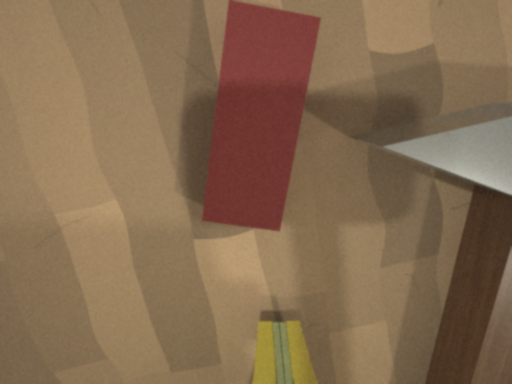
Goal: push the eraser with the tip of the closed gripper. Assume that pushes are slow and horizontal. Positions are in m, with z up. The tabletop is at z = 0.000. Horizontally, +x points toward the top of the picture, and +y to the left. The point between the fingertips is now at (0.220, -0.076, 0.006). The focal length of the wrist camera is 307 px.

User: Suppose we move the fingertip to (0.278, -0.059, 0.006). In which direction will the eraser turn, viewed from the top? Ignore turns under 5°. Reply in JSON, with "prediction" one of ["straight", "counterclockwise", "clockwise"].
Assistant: {"prediction": "clockwise"}

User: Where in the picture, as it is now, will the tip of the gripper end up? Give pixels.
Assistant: (224, 172)

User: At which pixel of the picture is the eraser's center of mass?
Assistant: (256, 125)
